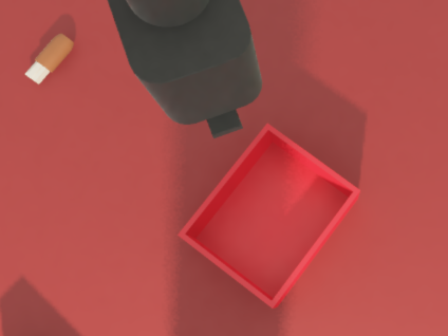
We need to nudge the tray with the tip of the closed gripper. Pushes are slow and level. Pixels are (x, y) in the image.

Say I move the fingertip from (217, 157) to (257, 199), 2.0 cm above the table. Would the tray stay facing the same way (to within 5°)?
Yes
